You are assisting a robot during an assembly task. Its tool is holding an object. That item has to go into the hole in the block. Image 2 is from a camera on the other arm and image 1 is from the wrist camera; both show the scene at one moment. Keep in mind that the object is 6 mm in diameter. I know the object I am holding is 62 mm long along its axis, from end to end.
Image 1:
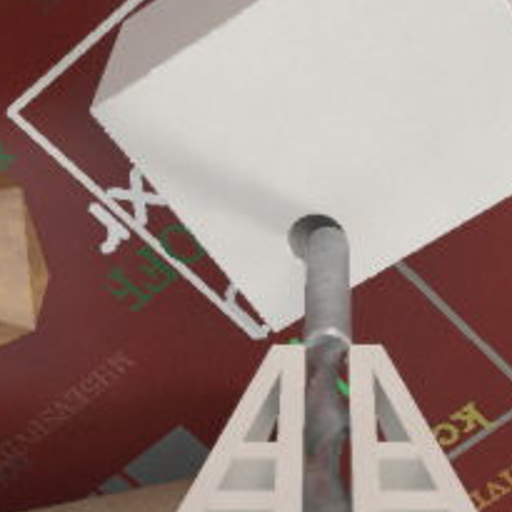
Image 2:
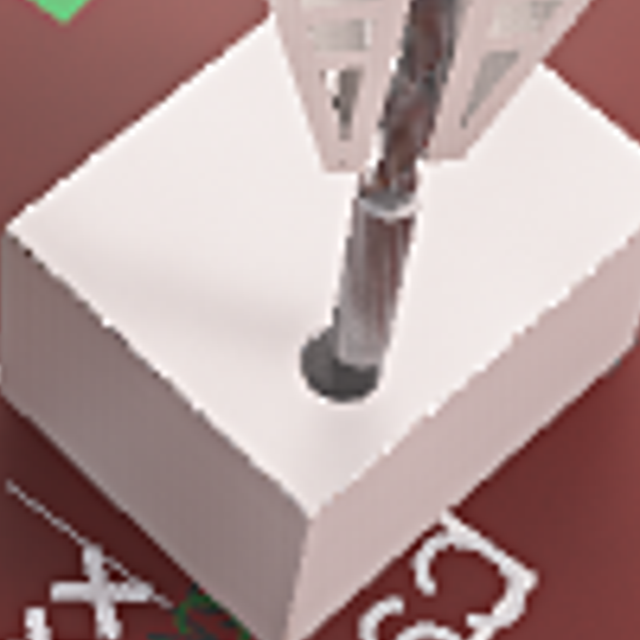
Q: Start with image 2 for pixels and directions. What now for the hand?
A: Swing the object's back end 2.0° toward the camera, pivoting on its leading end. Move the object 1 mm left and 1 mm toward the camera. Then push it straight in.
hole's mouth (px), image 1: (316, 239)
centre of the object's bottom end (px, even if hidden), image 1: (327, 243)
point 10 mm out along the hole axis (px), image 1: (315, 276)
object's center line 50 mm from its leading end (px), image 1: (327, 465)
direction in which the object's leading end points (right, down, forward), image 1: [0.00, -0.38, 0.92]
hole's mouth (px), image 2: (341, 364)
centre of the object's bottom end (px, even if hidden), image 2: (359, 343)
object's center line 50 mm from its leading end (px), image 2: (415, 47)
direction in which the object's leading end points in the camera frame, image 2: [-0.01, 0.56, 0.83]
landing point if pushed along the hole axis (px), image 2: (356, 355)
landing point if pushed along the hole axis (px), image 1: (327, 235)
